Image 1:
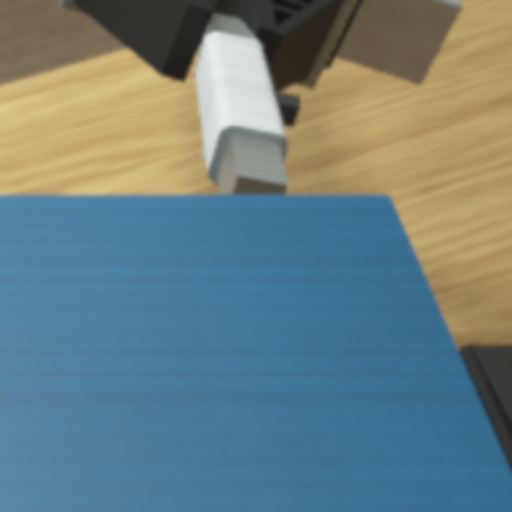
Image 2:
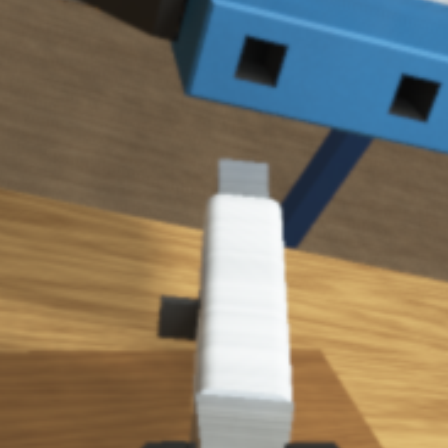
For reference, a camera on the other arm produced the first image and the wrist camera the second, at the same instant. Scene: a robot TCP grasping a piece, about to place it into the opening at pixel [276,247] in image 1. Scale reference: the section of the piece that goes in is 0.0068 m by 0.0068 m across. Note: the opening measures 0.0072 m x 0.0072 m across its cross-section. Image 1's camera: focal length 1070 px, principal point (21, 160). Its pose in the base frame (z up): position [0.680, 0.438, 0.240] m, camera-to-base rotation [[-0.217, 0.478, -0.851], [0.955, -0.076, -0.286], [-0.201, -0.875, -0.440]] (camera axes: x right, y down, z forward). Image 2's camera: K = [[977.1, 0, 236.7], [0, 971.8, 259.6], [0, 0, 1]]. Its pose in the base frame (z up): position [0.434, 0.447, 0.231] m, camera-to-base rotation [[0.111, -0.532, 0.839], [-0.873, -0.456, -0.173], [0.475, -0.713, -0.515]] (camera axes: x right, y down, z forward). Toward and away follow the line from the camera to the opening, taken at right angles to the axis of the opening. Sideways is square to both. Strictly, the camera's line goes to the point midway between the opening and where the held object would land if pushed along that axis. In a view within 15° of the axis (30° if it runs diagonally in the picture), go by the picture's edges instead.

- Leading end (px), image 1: (256, 201)
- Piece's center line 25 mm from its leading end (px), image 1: (239, 120)
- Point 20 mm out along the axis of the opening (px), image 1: (245, 137)
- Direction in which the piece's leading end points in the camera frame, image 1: [-0.10, 0.46, -0.88]
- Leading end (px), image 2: (240, 180)
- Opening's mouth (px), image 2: (261, 61)
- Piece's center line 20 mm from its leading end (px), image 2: (240, 263)
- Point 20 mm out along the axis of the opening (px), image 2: (283, 103)
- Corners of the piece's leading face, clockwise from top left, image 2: (219, 157), (267, 162), (260, 202), (214, 197)
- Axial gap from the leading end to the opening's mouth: 22.2 mm
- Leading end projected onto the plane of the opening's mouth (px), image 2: (221, 126)
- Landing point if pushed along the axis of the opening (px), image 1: (290, 324)
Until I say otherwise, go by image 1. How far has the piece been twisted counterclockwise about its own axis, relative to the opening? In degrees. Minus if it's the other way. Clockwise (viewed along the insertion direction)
9
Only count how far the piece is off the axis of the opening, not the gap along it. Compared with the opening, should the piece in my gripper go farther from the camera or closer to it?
It should go closer to the camera.
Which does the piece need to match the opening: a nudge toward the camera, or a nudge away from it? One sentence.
It needs a nudge toward the camera.
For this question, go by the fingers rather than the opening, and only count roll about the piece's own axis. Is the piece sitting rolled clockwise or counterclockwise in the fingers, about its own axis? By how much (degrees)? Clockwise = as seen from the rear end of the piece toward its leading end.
7° clockwise
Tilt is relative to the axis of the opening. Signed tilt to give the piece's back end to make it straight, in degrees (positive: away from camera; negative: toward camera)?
-11°
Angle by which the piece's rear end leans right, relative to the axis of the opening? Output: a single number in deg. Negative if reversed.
2
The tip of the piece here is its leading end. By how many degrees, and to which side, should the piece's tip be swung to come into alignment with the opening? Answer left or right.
2 degrees, right
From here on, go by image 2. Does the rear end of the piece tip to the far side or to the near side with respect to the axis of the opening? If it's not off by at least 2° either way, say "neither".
Far side
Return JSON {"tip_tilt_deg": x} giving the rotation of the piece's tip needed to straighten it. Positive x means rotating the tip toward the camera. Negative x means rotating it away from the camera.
{"tip_tilt_deg": -4}
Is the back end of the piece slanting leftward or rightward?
It slants leftward.
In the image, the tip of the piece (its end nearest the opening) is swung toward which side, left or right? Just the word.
right
